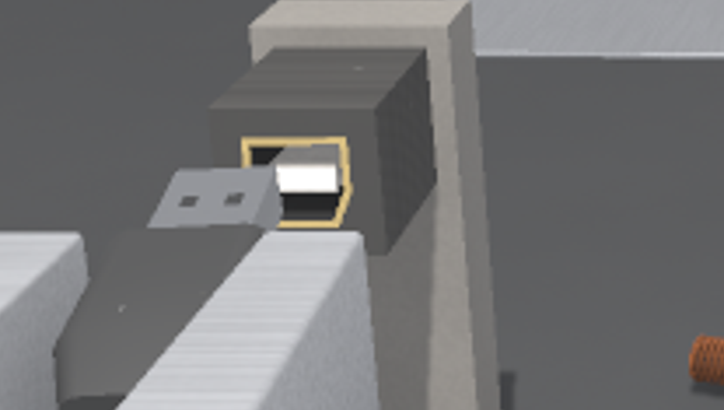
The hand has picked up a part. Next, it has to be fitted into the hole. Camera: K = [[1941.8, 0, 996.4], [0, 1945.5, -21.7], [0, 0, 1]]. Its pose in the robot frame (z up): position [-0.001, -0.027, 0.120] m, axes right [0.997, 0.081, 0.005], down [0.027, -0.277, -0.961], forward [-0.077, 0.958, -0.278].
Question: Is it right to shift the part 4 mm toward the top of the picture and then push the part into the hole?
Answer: Not yet. That move goes the wrong way. Swing the part's tail end 7 deg to the left and 7 deg toward the top of the picture, pivoting on its tip. Shift the part 4 mm toward the bottom of the picture. Then guide it straight in.
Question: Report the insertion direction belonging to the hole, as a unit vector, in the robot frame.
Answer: [-0.10, 1.00, 0.00]
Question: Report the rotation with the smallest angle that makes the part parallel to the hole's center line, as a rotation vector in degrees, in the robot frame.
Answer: [-7, -1, -7]
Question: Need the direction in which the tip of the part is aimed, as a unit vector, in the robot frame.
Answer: [-0.22, 0.97, 0.12]
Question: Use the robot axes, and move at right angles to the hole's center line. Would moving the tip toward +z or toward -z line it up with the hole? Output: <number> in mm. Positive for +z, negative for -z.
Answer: -4
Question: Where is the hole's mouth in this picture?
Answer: [298, 183]
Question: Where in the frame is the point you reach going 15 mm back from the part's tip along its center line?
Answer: [190, 301]
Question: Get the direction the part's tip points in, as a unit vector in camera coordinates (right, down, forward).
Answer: [-0.14, -0.39, 0.91]
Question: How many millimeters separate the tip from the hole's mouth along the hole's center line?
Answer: 15 mm
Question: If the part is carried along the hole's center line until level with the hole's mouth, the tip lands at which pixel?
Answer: [292, 141]
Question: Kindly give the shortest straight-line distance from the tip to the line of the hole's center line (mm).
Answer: 4 mm
